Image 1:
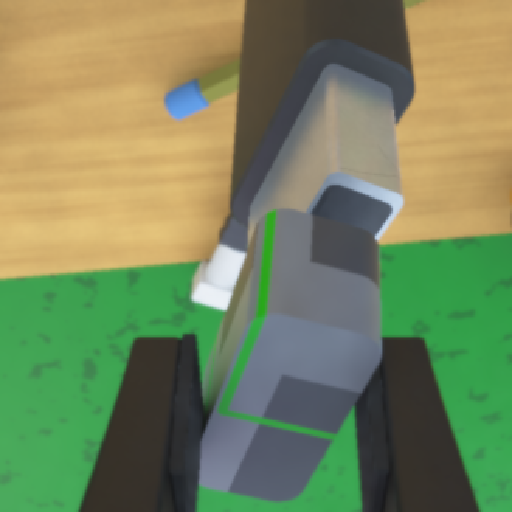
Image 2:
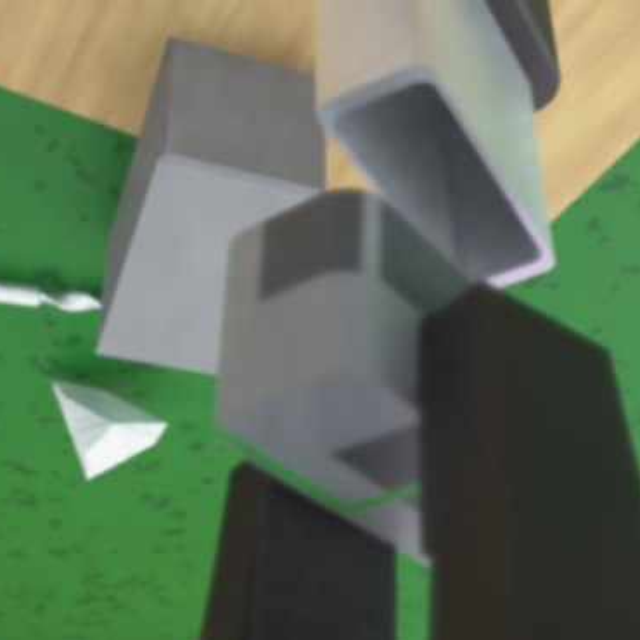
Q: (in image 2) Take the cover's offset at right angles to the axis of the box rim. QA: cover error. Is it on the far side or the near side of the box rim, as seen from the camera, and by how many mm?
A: Far side, 2.2 mm

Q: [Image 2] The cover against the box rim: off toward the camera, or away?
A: away

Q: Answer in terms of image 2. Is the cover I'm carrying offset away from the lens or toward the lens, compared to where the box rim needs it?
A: It's offset away from the lens.

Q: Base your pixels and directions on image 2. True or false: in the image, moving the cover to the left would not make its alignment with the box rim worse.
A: False

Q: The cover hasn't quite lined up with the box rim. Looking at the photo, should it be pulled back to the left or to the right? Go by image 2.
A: It should be pulled back to the right.

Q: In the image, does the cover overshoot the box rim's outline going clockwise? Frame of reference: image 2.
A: No.

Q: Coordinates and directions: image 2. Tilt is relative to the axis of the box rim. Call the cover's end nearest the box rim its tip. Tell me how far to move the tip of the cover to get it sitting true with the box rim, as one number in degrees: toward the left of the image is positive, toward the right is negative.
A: 2°

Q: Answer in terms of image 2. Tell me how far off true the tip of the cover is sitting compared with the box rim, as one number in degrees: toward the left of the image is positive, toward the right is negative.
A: -2°

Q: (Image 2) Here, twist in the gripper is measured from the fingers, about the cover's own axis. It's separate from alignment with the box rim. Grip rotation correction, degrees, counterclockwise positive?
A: +16°
